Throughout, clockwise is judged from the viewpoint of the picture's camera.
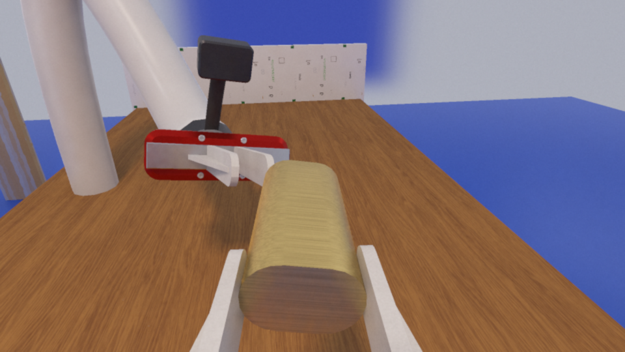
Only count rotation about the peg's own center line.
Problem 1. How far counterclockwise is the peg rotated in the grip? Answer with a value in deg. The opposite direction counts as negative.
-8
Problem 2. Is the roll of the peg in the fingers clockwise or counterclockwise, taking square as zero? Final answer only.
clockwise
